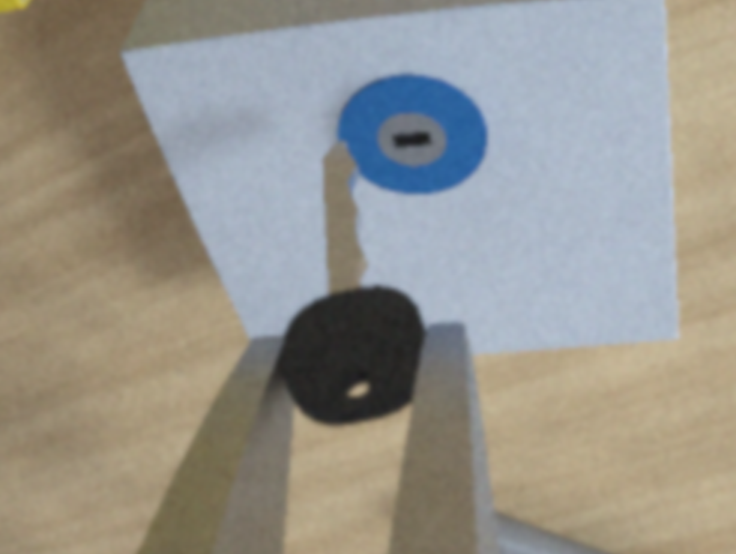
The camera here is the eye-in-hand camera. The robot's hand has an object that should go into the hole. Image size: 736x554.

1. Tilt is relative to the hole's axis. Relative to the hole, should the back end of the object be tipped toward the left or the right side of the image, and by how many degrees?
Toward the left side, 10 degrees

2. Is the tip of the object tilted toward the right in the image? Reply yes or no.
no

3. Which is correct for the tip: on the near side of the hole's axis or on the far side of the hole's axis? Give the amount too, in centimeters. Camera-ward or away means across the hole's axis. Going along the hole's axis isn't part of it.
0.53 cm to the near side

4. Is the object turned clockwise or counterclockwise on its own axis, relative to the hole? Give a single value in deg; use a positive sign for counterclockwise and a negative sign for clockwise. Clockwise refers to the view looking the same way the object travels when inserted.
0

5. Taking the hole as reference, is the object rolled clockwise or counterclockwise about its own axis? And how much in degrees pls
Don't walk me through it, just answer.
0°

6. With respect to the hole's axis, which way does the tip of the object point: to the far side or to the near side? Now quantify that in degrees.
0°
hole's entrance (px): (411, 139)
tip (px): (341, 147)
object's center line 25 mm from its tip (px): (348, 261)
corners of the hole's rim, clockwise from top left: (391, 134), (429, 130), (432, 144), (394, 148)
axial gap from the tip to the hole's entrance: 1.10 cm
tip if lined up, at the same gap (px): (405, 182)
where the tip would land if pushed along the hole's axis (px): (350, 105)
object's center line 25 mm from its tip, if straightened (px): (319, 258)
